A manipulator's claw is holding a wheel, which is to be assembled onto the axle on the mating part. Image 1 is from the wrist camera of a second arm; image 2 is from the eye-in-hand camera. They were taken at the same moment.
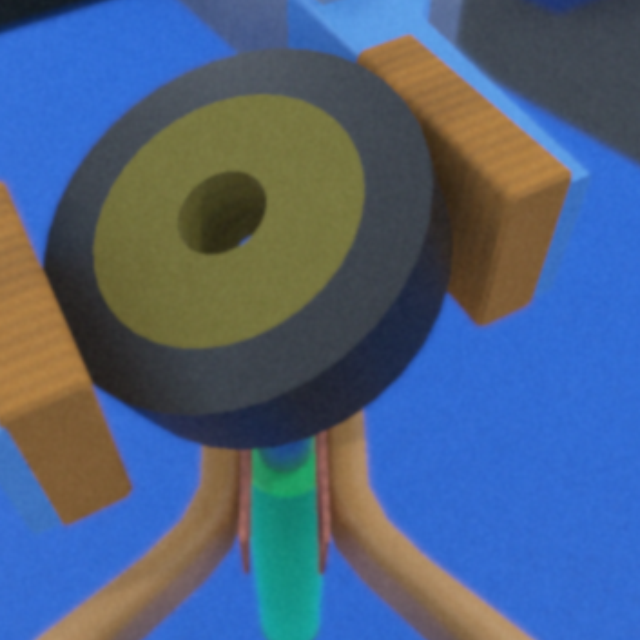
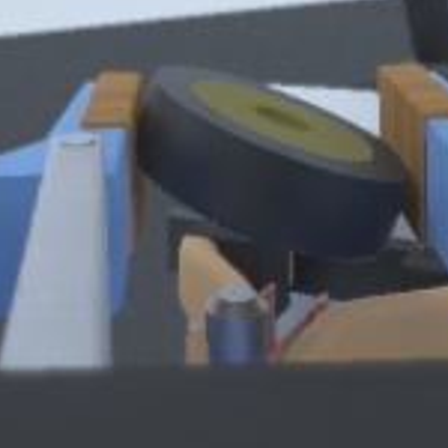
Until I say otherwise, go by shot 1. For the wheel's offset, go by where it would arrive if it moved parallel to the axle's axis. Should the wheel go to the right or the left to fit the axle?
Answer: It should go to the right.
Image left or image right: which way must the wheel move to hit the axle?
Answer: Image right
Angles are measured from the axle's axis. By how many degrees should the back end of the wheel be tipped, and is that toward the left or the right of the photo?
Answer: 19.2°, toward the right.
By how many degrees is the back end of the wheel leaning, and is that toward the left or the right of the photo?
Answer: 19.2°, toward the left.
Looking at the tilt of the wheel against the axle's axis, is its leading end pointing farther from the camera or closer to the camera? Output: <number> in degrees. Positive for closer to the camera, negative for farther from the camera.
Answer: -8.7
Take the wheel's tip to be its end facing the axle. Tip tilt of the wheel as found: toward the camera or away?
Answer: As found, the tip is tilted 8.7° away from the camera.
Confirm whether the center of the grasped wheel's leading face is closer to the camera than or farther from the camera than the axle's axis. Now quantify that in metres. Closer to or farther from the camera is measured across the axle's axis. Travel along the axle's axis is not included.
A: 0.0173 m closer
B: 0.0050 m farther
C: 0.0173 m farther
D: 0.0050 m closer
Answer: D
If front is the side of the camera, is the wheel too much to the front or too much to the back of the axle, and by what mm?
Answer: Too much to the front, 5.0 mm.
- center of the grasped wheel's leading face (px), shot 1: (264, 267)
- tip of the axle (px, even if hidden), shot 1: (280, 307)
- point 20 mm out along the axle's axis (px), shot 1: (277, 202)
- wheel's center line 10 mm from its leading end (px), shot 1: (230, 223)
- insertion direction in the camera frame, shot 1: [0.04, 0.62, 0.78]
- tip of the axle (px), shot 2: (236, 293)
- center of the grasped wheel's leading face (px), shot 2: (256, 191)
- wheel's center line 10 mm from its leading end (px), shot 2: (277, 132)
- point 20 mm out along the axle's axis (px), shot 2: (232, 165)
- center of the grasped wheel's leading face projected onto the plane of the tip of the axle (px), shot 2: (258, 282)
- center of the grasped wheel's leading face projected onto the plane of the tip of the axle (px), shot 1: (268, 338)
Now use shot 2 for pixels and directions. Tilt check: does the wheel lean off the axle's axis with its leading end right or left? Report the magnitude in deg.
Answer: left, 21.0°
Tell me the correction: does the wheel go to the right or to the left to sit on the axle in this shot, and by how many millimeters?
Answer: To the left, 3.5 millimeters
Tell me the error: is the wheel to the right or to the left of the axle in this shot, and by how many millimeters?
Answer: To the right, 3.5 millimeters
